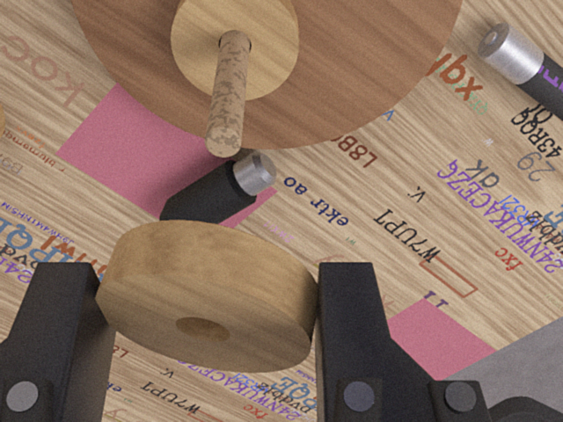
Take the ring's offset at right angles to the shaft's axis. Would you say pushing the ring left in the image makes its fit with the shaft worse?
No

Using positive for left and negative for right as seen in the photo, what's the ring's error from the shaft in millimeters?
-2.1 mm

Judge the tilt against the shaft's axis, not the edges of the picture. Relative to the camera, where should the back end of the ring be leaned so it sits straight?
Toward the camera

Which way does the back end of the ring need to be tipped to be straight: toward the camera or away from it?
The back end needs to be tipped toward the camera.

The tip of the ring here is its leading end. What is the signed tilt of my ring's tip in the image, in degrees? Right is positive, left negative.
8°

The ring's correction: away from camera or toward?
Away from the camera.

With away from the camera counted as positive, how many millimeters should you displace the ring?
2.6 mm

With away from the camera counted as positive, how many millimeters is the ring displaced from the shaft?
-2.6 mm
